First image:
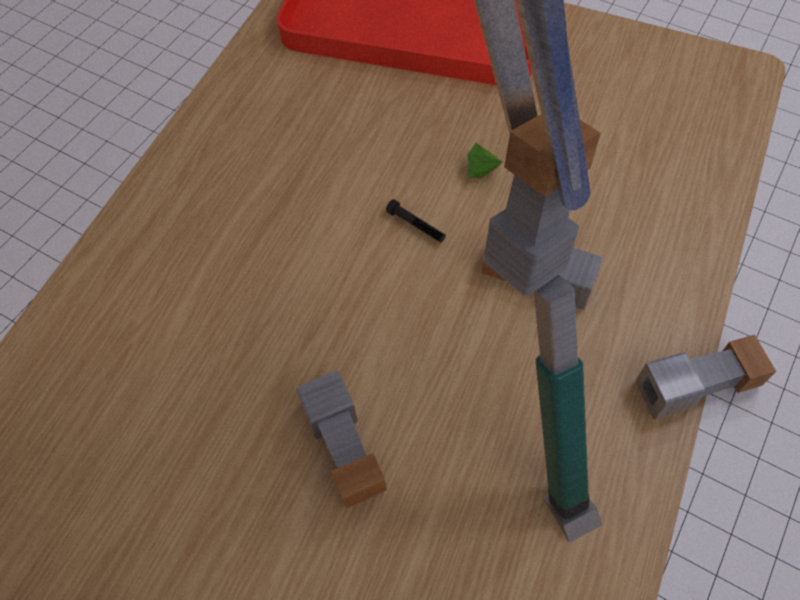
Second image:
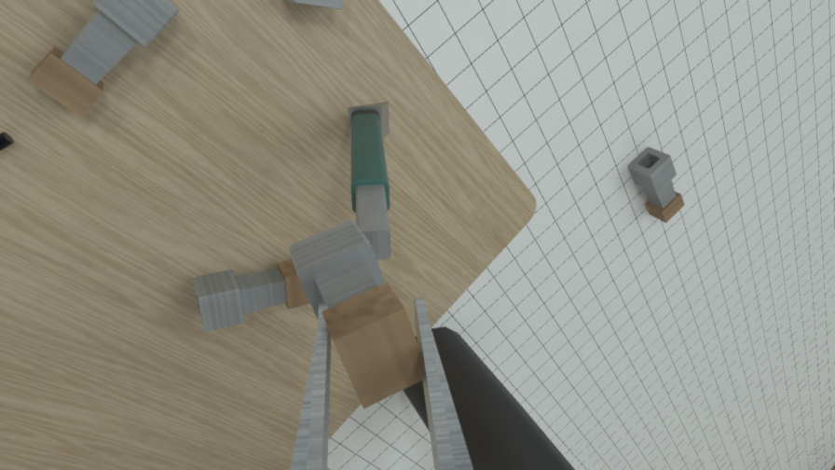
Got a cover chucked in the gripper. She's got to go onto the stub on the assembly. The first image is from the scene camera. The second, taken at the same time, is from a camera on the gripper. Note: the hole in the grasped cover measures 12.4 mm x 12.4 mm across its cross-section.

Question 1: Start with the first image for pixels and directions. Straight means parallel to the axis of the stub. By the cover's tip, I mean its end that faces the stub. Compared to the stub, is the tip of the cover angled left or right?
Left.
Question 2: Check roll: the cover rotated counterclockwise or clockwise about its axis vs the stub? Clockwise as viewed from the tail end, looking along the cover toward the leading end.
counterclockwise
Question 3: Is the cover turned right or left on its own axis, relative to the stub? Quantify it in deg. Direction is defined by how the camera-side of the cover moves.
right, 15°
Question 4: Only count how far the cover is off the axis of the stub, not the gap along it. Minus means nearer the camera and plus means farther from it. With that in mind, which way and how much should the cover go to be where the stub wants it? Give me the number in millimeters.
-10.8 mm
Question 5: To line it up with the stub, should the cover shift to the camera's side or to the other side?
the camera's side
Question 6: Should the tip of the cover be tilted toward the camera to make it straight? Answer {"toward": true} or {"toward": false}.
{"toward": true}
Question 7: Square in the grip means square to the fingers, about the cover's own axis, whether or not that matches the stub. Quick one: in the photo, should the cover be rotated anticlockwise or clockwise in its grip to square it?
It should be rotated clockwise in its grip.
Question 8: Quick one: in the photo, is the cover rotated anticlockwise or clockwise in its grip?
It's rotated anticlockwise in its grip.
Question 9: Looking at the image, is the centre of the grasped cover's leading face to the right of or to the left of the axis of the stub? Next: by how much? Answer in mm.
left, 9.5 mm
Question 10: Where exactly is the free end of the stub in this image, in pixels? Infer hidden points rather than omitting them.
[553, 288]
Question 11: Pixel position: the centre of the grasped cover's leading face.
[525, 263]
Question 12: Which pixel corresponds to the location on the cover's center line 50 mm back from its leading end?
[549, 159]
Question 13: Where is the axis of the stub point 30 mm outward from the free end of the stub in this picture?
[548, 220]
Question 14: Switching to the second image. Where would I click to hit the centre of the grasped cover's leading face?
[332, 261]
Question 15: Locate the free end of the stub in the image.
[373, 245]
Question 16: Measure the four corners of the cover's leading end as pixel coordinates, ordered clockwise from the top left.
[286, 246], [353, 218], [374, 275], [312, 303]
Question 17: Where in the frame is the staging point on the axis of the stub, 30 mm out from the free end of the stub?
[377, 296]
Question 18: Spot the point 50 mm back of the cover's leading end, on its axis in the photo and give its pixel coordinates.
[371, 337]
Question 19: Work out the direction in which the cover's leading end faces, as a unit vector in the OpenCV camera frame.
[-0.34, -0.35, 0.88]
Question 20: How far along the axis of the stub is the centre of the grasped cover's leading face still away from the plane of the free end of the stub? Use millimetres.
3.7 mm
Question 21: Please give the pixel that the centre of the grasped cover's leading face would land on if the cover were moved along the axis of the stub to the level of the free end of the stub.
[333, 255]
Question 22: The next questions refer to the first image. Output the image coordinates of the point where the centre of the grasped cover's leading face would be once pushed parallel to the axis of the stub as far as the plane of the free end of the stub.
[525, 271]
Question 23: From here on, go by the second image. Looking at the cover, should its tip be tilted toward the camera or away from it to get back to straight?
toward
